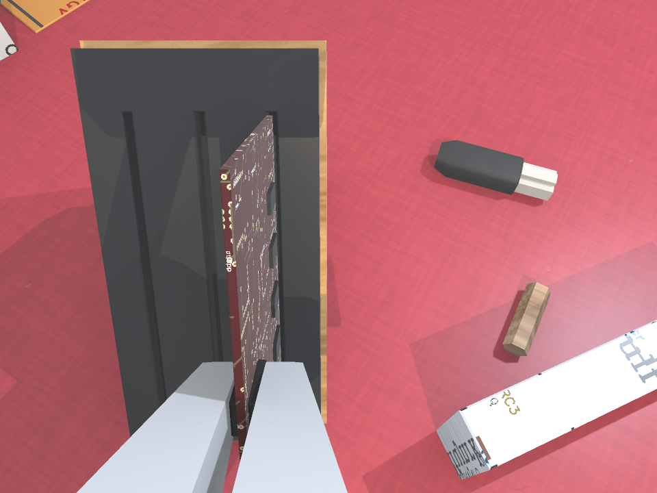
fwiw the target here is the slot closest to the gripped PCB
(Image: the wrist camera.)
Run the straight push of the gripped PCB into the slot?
Yes. It's lined up and straight, so push it straight in.
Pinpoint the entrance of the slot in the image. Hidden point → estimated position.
[277, 278]
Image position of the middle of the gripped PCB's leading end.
[275, 280]
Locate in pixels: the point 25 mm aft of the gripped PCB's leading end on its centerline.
[267, 320]
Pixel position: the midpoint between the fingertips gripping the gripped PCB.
[254, 374]
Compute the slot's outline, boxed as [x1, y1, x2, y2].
[266, 118, 285, 409]
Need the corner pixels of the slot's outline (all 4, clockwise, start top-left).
[266, 118], [276, 118], [285, 409], [278, 409]
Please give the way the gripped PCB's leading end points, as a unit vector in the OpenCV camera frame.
[0.00, -0.35, 0.94]
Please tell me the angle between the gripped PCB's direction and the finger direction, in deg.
0
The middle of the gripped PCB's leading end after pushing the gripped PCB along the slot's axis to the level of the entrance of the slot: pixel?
[276, 278]
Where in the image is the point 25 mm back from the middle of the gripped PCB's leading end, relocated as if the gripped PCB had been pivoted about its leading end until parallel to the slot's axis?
[266, 320]
